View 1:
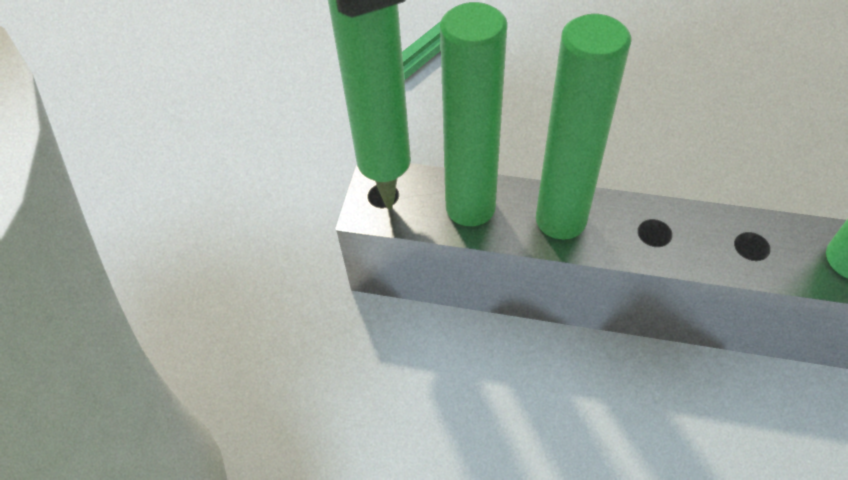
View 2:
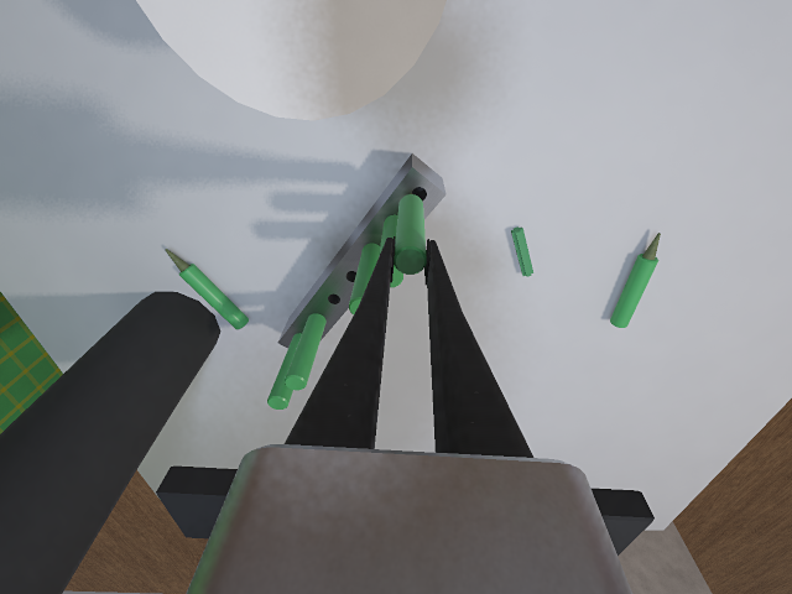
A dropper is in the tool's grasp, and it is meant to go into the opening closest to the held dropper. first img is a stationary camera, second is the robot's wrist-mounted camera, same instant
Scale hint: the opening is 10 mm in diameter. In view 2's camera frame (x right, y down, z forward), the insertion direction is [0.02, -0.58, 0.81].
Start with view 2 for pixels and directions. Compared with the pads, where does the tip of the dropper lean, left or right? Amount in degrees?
0 degrees

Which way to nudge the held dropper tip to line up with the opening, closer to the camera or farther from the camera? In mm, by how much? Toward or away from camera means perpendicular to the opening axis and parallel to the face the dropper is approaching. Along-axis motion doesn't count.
0 mm

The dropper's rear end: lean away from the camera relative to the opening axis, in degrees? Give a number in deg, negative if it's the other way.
0

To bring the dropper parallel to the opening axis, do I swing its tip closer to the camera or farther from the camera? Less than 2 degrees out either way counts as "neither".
neither

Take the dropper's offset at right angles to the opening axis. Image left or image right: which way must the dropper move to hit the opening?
Image right
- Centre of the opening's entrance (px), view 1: (383, 195)
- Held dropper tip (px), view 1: (389, 207)
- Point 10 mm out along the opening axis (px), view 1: (380, 175)
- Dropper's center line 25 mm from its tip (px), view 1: (382, 153)
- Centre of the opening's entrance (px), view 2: (419, 194)
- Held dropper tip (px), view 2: (411, 194)
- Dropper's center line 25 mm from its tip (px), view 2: (411, 208)
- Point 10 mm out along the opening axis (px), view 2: (419, 199)
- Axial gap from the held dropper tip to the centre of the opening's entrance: 0 mm
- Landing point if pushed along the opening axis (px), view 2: (411, 194)
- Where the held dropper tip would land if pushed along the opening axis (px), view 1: (389, 208)

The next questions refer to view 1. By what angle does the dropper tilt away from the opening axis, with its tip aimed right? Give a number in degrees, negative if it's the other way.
0

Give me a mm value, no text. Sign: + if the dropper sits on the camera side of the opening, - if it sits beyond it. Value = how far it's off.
5

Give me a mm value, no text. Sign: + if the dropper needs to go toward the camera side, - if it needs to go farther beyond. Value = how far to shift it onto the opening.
-5

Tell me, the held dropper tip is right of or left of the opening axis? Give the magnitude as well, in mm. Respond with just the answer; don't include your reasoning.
2 mm right

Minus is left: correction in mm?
-2 mm
